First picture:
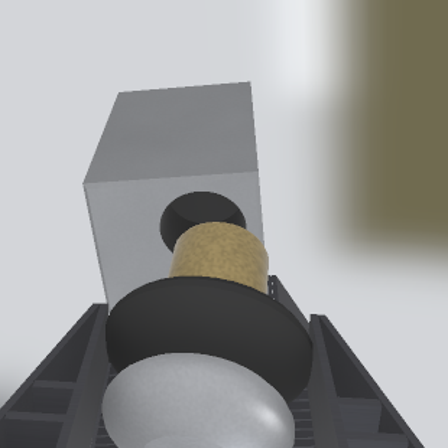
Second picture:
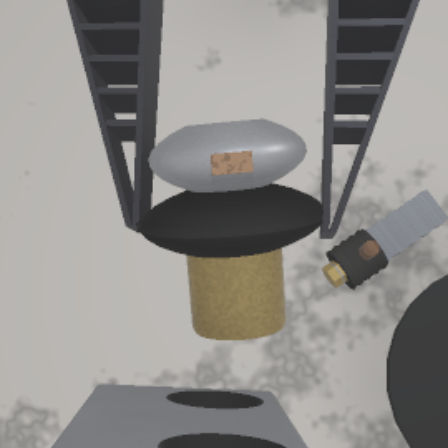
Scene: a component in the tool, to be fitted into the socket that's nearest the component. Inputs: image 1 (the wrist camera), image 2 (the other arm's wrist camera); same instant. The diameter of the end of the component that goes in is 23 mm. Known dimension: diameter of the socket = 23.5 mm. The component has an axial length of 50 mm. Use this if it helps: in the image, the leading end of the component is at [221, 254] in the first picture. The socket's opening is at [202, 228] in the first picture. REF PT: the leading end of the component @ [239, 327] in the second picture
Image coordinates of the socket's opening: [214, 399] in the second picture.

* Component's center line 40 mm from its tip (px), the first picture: [198, 412]
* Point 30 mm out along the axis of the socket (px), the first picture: [198, 305]
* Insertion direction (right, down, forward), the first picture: [0.05, -0.39, 0.92]
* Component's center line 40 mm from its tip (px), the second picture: [227, 163]
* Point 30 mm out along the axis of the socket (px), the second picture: [219, 274]
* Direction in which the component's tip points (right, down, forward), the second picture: [0.09, 0.98, 0.20]
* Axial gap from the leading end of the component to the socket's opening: 17 mm
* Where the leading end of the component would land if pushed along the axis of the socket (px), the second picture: [236, 396]
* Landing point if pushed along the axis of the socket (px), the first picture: [222, 214]
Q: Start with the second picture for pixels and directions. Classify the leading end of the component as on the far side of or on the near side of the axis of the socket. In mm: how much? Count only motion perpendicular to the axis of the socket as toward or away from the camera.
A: Far side, 4 mm
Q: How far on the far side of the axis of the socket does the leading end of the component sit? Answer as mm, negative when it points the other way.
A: 4
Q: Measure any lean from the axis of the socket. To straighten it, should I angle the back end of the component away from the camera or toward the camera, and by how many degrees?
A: Away from the camera, 11 degrees
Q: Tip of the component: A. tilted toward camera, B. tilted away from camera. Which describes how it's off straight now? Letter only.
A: B
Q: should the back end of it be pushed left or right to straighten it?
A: right
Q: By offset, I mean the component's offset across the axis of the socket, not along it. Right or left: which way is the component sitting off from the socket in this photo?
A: right
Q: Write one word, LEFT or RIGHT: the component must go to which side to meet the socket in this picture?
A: LEFT
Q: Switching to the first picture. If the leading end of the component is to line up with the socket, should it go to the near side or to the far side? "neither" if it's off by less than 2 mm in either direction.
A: Far side
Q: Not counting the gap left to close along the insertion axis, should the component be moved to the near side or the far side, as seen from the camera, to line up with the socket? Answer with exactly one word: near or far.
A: far
